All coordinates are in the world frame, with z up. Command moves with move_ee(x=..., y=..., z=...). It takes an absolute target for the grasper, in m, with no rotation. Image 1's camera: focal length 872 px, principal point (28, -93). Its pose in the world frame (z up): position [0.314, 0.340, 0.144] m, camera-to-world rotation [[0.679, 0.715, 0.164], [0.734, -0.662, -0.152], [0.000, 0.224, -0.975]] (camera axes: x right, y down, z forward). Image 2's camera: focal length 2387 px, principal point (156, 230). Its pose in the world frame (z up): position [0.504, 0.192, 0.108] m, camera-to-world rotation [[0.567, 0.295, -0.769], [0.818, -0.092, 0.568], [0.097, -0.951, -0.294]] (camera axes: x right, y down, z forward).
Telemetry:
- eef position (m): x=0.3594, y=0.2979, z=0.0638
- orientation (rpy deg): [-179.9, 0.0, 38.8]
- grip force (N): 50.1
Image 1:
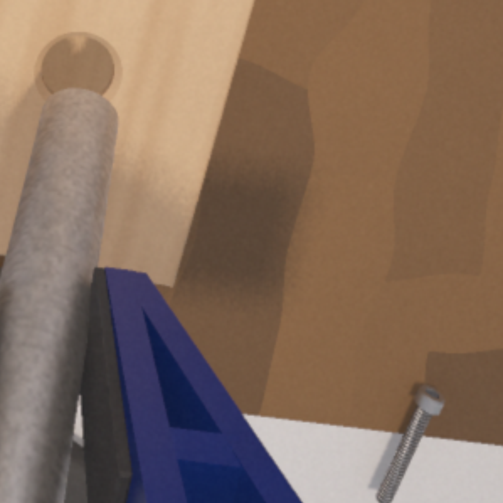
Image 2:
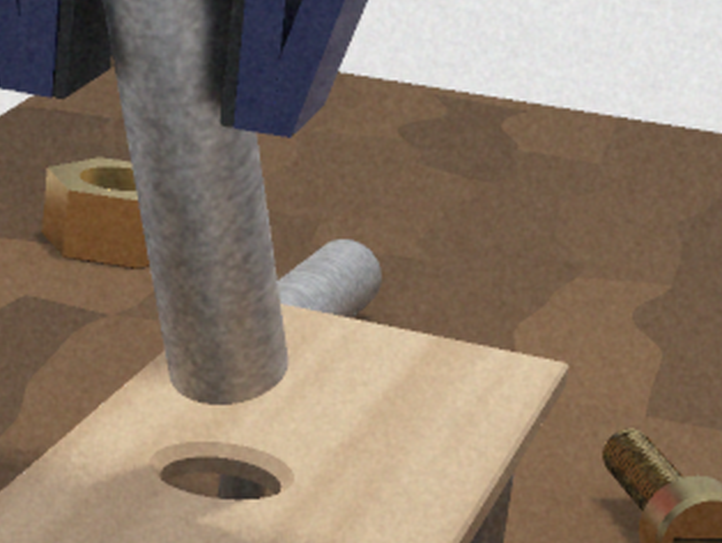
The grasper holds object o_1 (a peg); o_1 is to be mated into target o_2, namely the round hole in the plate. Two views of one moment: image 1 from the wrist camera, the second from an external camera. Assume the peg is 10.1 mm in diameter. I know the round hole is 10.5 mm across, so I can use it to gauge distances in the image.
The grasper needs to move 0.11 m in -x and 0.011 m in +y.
move_ee(x=0.2494, y=0.3089, z=0.0638)

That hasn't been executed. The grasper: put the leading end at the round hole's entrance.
move_ee(x=0.3583, y=0.2993, z=0.0538)
